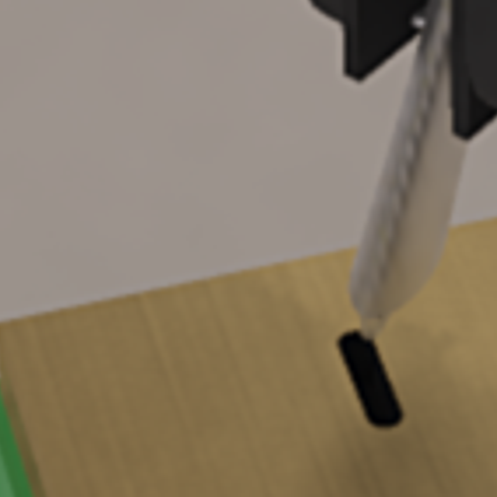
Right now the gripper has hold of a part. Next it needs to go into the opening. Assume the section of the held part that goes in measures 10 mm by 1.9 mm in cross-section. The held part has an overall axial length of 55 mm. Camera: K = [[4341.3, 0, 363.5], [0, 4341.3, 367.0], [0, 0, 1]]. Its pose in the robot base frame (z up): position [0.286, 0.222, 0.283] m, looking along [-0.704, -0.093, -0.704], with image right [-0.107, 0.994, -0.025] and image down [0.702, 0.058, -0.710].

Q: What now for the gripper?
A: Swing the part's upper end 12° to the left and 2° further from the camera, pivoting on its leading end. Roll it 38° anticlockwise, as seen from its upper end. Shift the part 1.3 mm to the left and 1.0 mm nearer to the camera. Then push it straight in.
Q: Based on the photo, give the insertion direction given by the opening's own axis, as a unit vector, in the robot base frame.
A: [0.00, 0.00, -1.00]
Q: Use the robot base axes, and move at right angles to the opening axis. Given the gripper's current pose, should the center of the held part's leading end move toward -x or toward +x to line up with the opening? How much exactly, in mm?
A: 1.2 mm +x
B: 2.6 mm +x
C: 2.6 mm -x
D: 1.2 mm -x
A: A
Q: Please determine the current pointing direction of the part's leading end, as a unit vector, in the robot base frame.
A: [-0.01, -0.21, -0.98]
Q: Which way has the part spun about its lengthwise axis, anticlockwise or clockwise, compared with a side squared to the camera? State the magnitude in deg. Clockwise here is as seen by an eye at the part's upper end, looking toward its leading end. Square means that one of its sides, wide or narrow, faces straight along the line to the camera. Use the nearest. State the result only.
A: Clockwise, 11°
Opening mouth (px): (370, 378)
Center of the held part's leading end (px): (384, 309)
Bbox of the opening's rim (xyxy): [336, 329, 403, 429]
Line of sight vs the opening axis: 45°
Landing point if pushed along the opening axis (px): (386, 368)
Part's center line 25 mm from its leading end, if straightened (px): (376, 53)
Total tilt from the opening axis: 12°
